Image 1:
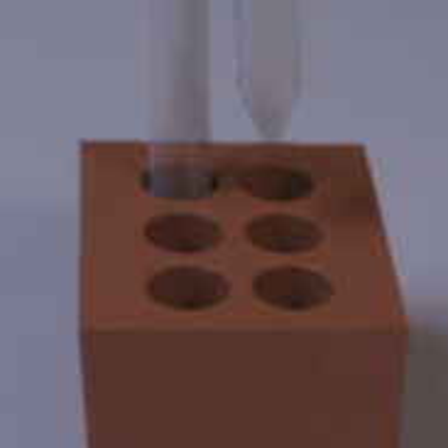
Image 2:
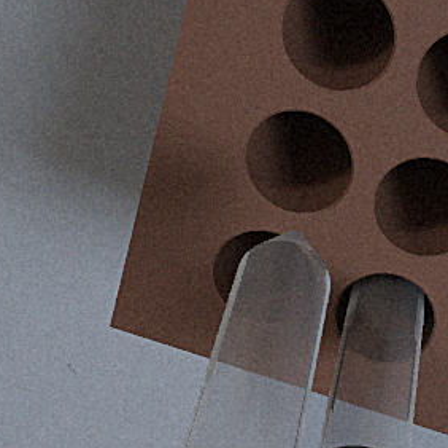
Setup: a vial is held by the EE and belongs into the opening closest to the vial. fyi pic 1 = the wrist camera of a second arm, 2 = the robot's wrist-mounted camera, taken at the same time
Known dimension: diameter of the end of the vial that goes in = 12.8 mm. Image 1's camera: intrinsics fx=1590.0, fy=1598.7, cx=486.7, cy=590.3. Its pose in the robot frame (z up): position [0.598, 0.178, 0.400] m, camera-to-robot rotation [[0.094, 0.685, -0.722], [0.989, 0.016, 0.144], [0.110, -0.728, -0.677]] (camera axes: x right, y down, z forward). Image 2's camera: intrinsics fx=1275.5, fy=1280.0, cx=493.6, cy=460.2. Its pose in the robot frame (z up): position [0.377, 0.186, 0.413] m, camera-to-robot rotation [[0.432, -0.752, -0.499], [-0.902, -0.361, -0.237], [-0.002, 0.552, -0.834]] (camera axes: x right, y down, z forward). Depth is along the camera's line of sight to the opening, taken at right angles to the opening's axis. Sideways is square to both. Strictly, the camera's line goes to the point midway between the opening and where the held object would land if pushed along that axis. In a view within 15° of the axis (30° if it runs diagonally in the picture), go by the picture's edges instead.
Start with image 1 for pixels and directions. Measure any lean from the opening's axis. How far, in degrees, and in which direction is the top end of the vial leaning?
2° to the left
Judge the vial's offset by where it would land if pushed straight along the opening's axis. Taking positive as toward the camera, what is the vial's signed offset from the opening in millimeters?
-3.5 mm
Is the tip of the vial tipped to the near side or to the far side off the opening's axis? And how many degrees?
5° to the near side
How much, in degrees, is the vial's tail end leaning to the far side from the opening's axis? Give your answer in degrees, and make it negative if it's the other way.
5
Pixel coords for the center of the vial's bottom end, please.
x=270, y=141
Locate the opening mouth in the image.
x=284, y=231
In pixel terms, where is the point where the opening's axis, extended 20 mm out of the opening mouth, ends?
x=286, y=144
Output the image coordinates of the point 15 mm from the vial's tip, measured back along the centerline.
x=269, y=69
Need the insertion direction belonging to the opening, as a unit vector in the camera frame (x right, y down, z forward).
[-0.11, 0.73, 0.68]
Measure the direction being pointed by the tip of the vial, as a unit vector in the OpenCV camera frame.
[-0.06, 0.78, 0.62]
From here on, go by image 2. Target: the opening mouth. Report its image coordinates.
x=298, y=163
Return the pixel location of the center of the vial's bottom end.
x=294, y=240
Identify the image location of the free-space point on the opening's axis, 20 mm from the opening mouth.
x=280, y=215
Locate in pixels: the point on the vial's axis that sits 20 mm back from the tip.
x=275, y=315
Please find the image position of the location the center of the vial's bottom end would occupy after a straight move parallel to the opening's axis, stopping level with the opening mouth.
x=309, y=192
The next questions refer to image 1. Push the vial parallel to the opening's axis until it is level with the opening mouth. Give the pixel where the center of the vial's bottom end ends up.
x=269, y=222
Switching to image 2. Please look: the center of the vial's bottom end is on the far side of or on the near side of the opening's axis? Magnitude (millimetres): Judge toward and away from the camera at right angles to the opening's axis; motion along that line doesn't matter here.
3.7 mm to the far side
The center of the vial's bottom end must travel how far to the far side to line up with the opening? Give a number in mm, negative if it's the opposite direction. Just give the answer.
-3.7
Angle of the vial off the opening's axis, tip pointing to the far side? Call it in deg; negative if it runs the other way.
-5
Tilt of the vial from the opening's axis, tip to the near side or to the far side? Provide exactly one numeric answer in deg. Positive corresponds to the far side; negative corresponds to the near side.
-5
